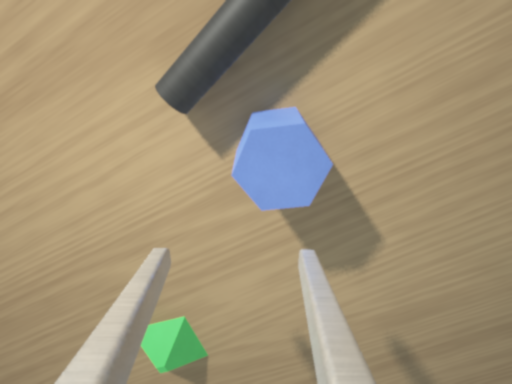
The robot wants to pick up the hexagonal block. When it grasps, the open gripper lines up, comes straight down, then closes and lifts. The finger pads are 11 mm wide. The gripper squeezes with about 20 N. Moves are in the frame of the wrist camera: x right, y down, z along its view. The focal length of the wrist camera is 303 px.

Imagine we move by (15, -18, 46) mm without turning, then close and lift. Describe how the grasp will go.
The fingers miss it, and close on air.
